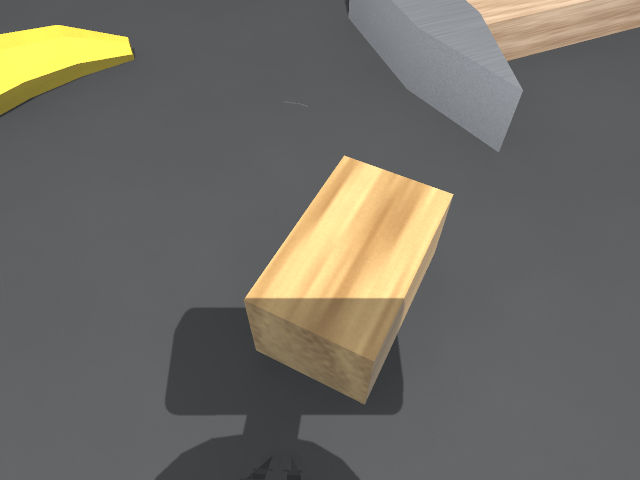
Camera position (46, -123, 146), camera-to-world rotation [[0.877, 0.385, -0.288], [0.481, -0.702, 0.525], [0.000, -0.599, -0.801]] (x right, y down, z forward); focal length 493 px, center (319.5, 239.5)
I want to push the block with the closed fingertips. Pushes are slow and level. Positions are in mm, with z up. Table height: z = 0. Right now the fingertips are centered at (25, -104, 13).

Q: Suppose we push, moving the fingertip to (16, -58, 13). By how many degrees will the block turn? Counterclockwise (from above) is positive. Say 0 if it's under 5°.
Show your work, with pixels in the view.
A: The push goes from (283, 474) to (339, 314).
In the view, it goes mostly up.
The center of mass is at (353, 272). Projected to the push's height, it's at (353, 277).
The push's line passes through the center of mass.
Pushing up, through the center of mass, slides it with almost no turn.
Answer: 0

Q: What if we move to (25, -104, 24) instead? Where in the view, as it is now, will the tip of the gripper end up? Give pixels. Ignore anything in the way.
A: (280, 464)

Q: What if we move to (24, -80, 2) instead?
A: (326, 406)
